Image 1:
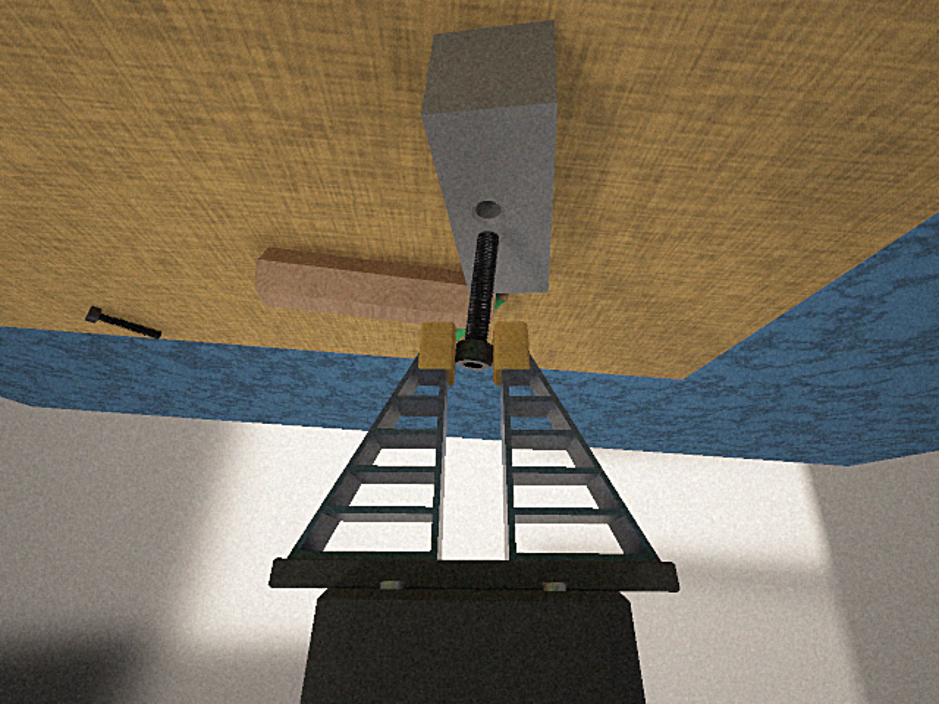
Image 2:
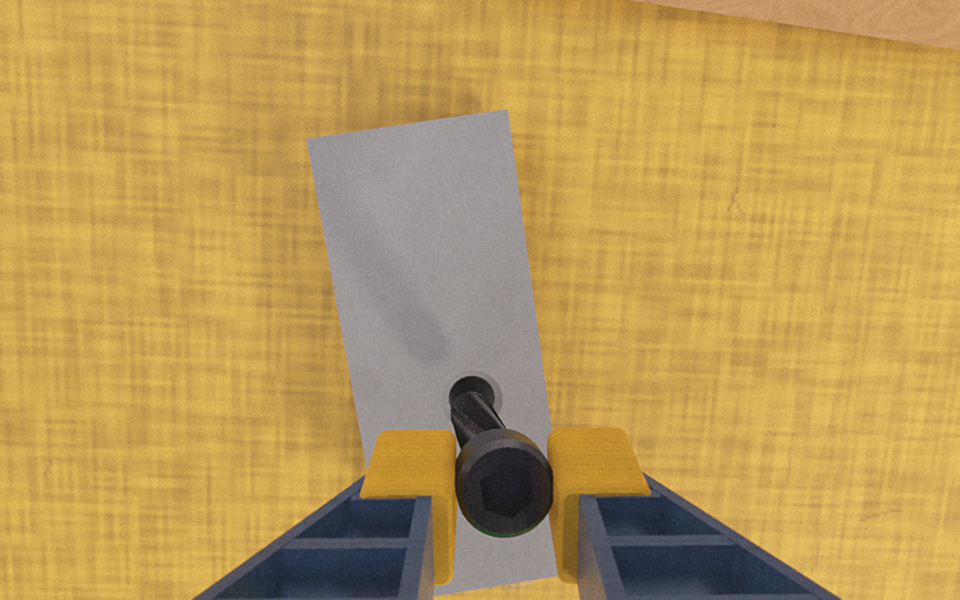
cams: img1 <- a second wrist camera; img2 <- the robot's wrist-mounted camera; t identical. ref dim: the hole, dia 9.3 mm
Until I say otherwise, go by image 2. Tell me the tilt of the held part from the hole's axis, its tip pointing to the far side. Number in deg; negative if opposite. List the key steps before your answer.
If it were straight, the held part would be seen about 18° from end-on
It's seen about 13° from end-on
Its tail end leans 18 - 13 = 5° to the near side, so its tip points to the far side
Answer: +5

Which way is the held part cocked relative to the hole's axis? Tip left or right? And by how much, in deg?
4° left

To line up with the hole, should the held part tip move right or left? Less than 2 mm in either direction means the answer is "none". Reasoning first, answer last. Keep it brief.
Tip at (470, 411), hole at (471, 400)
Gap along the axis ≈ 9.9 mm
Pushed straight in, it lands at (469, 396)
Its miss has a component of 2.3 px left
Scale that way ≈ 5.04 px/mm
Offset = 2.3 / 5.04 = 0.5 mm
Answer: none

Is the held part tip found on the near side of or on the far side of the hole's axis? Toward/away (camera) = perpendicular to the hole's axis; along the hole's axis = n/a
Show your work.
Image 2: tip at (470, 411), hole at (471, 400)
Image 1: tip at (488, 236), hole at (488, 213)
Let g be the gap along the axis, d the offset away from image 2's camera, and s the offset to the right in image 2
s ≈ -0.5 mm
In image 2 it looks 2.1 mm out along the axis: 0.3 g + 0.95 d = 2.1
In image 1 it looks 7.9 mm out along the axis: 0.74 g - 0.67 d + 0.07 s = 7.9
Solving: g = 9.9 mm, d = -0.9 mm
Answer: Near side

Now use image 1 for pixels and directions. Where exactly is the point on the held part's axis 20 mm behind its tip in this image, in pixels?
(482, 287)

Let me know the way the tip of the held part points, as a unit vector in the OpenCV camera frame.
[0.12, -0.95, 0.30]

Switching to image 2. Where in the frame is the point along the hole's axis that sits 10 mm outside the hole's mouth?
(474, 416)

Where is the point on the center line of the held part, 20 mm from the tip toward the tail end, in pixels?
(482, 437)

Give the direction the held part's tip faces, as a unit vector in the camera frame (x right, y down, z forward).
[-0.10, -0.05, 0.99]

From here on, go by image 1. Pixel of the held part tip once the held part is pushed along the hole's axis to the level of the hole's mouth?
(489, 214)
